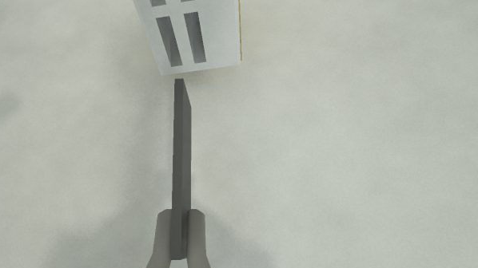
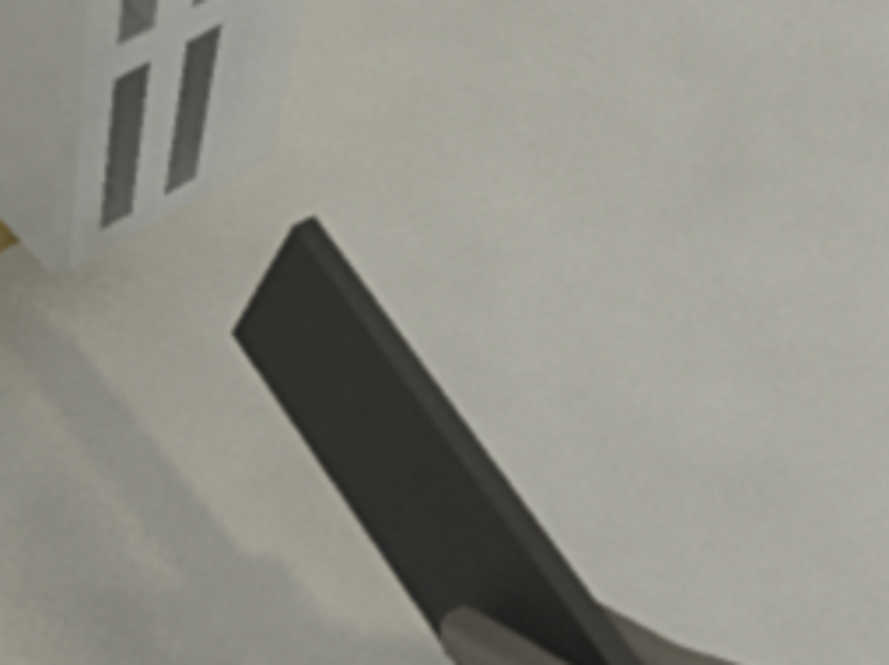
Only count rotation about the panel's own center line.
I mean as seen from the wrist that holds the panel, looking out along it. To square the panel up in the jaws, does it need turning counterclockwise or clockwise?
clockwise

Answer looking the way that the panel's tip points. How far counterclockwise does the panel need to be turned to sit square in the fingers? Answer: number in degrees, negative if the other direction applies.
-5
